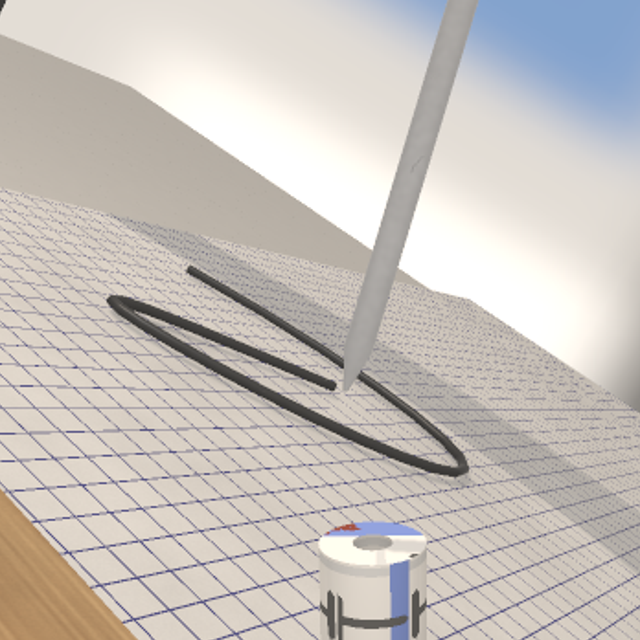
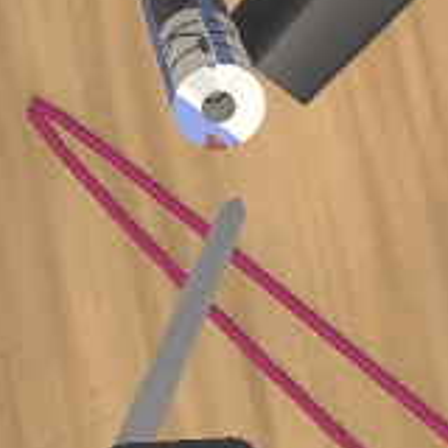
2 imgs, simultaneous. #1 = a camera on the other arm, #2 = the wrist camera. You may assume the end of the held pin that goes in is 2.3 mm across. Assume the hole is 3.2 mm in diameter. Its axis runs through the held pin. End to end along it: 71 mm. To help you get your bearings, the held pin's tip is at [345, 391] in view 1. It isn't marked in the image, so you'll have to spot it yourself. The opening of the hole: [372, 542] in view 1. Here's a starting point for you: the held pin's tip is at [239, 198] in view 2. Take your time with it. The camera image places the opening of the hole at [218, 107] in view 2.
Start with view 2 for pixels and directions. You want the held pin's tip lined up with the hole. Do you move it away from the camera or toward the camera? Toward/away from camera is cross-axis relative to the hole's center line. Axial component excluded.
toward

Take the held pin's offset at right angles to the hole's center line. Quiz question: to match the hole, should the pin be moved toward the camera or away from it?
Toward it

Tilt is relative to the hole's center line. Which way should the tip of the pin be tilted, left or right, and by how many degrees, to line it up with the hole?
Left, 16 degrees

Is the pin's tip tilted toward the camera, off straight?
No.
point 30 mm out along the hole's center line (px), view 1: [369, 164]
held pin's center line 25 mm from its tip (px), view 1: [436, 89]
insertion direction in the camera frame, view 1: [0.00, 0.98, 0.21]
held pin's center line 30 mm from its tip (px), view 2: [167, 365]
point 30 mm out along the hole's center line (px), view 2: [277, 272]
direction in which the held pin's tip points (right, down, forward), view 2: [0.24, -0.23, 0.94]
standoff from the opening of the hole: 12.0 mm
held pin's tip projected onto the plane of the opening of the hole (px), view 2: [219, 138]
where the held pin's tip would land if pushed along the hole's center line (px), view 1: [347, 530]
